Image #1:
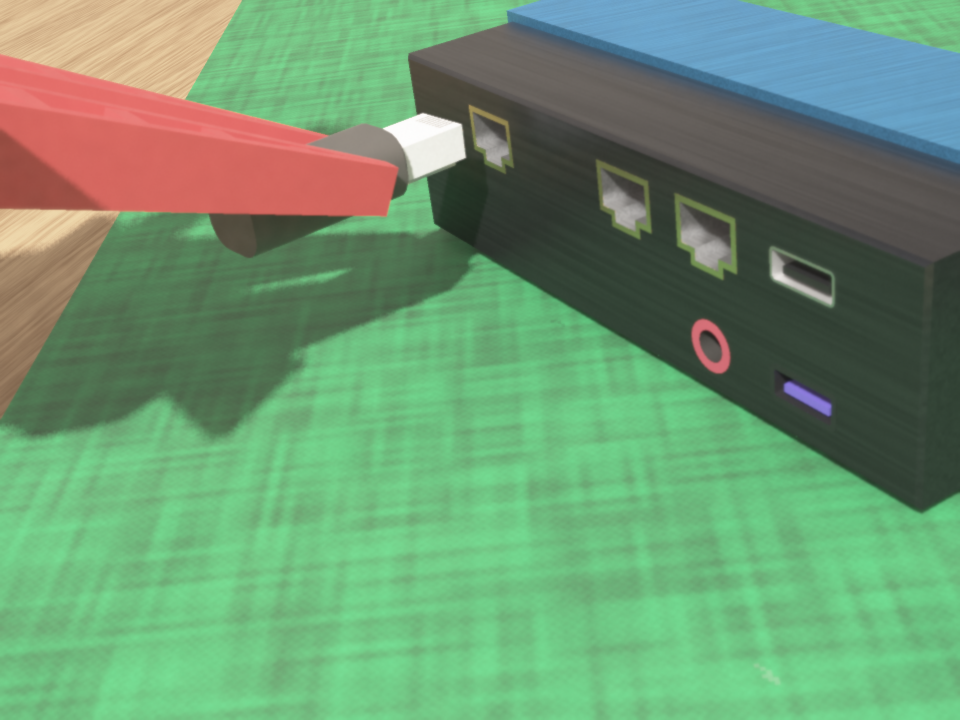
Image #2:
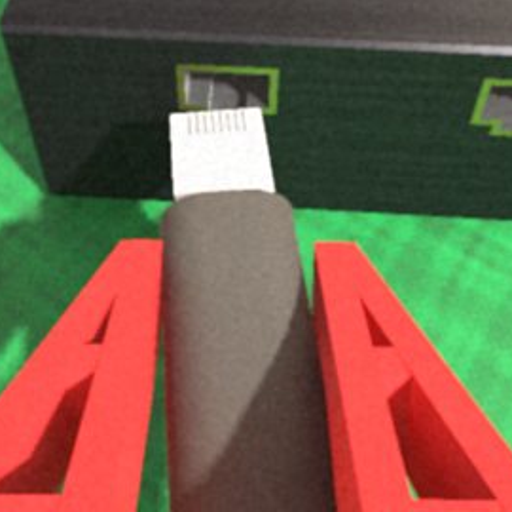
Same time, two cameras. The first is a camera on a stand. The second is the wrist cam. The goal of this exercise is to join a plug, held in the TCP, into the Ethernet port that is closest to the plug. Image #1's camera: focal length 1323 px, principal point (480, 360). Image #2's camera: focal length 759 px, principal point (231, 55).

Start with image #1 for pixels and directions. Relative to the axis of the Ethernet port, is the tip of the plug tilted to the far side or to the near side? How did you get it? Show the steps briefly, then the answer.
Tip at (444, 135)
30 mm back along its center line: (317, 185)
If it were straight, that would be at (304, 182)
The difference has a component of 8.9 px to the near side
At about 1.84 px/mm, that's 8.9 / 1.84 = 4.8 mm
Its back end leans asin(4.8 / 30) = 9° that way, so its tip points to the far side
=> far side

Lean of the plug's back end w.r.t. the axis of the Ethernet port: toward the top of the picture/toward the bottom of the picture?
down

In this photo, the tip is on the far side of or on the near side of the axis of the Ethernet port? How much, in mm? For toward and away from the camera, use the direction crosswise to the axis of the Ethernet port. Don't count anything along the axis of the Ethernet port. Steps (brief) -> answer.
Image #1: tip at (444, 135), Ethernet port at (491, 135)
Image #2: tip at (215, 127), Ethernet port at (227, 89)
Let g be the gap along the axis, d the offset away from image #1's camera, and s the offset downward in image #1
s ≈ -3.0 mm
In image #1 it looks 8.3 mm out along the axis: 0.89 g + 0.46 d = 8.3
In image #2 it looks -1.0 mm across the axis (right is positive): -0.89 d + 0.45 s = -1.0
Solving: g = 9.5 mm, d = -0.4 mm
=> near side, 0.4 mm

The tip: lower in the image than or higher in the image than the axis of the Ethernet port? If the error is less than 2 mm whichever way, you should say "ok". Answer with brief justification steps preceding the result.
Tip at (444, 135), Ethernet port at (491, 135)
Gap along the axis ≈ 9.6 mm
Pushed straight in, it lands at (486, 120)
Its miss has a component of 15.5 px toward the top of the picture
Scale that way ≈ 5.19 px/mm
Offset = 15.5 / 5.19 = 3.0 mm
=> higher

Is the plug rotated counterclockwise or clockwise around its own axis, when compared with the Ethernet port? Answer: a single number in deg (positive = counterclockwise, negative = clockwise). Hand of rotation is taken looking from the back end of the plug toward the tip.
0
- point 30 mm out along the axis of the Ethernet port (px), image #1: (355, 182)
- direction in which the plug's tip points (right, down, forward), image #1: [0.75, -0.39, 0.53]
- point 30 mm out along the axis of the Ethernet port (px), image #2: (208, 278)
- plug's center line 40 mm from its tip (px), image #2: (250, 443)
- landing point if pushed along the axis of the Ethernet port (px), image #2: (221, 75)

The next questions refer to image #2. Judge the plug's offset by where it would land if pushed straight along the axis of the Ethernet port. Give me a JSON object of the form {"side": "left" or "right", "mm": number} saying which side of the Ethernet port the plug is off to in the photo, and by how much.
{"side": "left", "mm": 1.1}

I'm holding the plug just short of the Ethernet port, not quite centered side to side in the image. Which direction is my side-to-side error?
Leftward.
